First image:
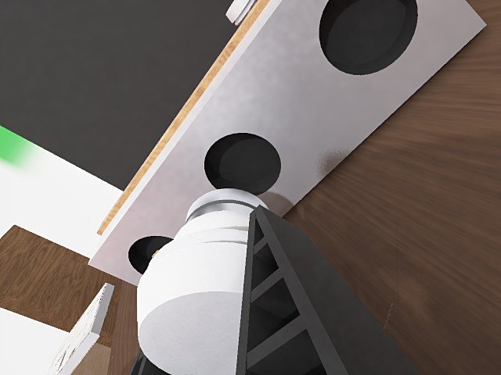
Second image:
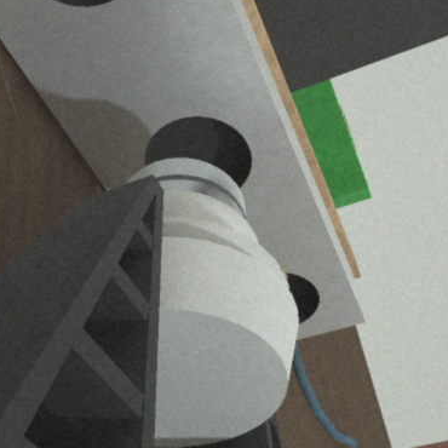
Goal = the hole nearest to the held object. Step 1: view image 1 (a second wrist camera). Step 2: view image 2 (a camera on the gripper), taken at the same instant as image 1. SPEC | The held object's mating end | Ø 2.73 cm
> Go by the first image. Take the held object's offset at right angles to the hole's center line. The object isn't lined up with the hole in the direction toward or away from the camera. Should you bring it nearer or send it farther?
Nearer

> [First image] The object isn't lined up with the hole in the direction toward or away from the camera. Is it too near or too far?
Too far

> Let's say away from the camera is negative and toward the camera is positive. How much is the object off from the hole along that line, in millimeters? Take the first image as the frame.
-5 mm

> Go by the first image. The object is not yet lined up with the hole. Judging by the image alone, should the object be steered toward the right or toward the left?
Toward the right

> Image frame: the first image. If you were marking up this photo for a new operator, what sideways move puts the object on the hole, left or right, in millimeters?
Right, 3 mm

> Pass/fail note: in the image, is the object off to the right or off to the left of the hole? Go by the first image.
Off to the left
